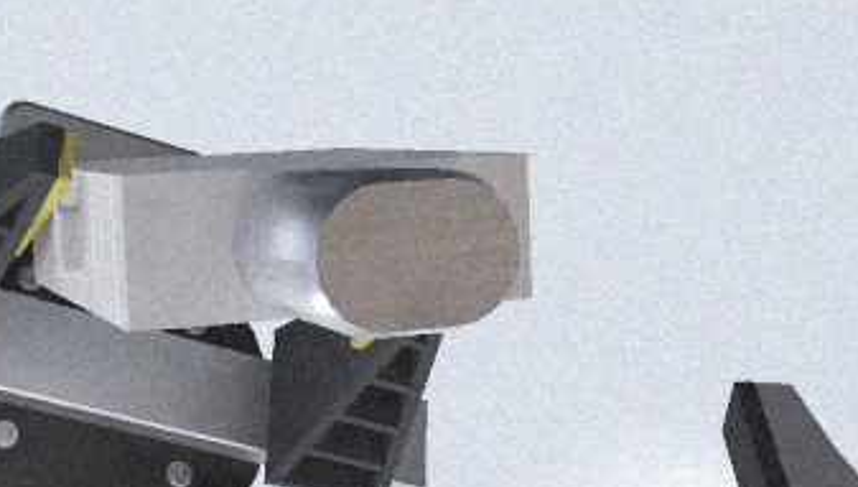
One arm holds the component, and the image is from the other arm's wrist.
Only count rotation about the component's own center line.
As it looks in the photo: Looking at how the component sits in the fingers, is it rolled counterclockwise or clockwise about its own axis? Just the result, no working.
counterclockwise
